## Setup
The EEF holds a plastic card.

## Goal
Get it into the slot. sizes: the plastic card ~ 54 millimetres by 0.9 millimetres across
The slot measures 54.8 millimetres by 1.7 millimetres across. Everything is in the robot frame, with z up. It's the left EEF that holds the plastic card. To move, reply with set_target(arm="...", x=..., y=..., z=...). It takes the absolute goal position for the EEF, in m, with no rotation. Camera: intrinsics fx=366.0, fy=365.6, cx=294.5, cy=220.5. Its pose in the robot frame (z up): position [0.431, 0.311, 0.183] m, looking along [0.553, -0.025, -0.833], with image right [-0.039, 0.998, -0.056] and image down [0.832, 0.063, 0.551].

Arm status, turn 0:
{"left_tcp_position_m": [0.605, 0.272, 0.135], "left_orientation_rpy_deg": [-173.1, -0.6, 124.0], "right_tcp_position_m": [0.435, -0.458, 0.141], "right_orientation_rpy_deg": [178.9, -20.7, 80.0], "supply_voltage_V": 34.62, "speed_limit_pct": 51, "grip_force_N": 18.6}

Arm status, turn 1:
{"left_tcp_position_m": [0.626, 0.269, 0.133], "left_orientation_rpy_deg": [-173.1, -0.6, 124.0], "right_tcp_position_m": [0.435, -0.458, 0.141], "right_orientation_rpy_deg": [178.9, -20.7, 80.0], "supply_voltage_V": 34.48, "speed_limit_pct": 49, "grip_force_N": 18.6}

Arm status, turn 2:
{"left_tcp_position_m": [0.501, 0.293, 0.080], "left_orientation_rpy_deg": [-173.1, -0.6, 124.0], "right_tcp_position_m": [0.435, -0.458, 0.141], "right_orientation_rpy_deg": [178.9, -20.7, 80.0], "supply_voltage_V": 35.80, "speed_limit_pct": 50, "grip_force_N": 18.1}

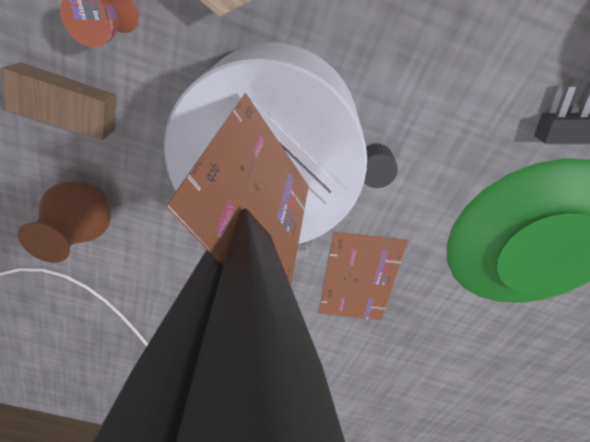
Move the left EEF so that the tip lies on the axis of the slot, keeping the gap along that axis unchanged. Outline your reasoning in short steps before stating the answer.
Now at [0.501, 0.293, 0.080]
Move by [0.007, 0.007, 0.000]
x: 0.501 + 0.007 = 0.508
y: 0.293 + 0.007 = 0.300
z: 0.080 + 0.000 = 0.080
=> set_target(arm="left", x=0.508, y=0.300, z=0.080)
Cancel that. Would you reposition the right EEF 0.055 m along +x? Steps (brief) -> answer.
Now at [0.435, -0.458, 0.141]
Move by [0.055, 0.000, 0.000]
x: 0.435 + 0.055 = 0.490
y: -0.458 + 0.000 = -0.458
z: 0.141 + 0.000 = 0.141
=> set_target(arm="right", x=0.490, y=-0.458, z=0.141)
